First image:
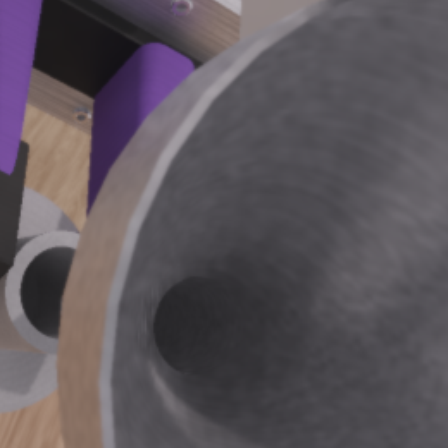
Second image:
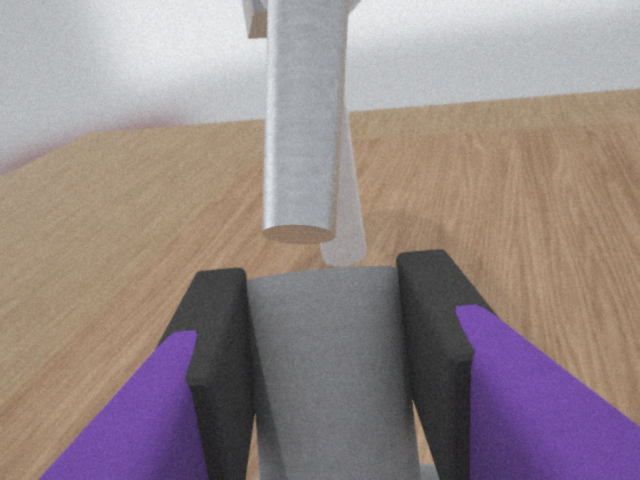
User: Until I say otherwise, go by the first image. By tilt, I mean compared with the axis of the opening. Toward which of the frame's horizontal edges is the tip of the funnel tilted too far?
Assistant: Toward the top edge

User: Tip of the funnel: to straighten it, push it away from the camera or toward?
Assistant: Toward

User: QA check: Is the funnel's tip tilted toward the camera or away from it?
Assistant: The tip is tilted 9° away from the camera.

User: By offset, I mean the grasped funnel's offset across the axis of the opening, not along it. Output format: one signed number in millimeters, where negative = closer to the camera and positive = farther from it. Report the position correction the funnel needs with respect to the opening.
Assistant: -2.2

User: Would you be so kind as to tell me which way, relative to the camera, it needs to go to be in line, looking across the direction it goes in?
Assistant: Toward the camera

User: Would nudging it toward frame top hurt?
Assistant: No

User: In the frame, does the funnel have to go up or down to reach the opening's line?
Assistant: It has to go up in the frame.
